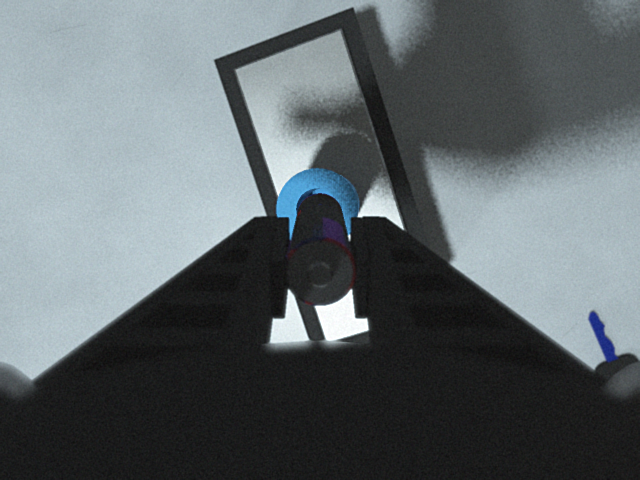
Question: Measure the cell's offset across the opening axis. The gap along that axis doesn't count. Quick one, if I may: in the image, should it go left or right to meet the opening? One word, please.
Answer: left
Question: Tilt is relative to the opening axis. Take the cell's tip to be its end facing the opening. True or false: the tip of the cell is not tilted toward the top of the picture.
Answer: False
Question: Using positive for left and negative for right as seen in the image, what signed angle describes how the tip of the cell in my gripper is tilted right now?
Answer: 5°
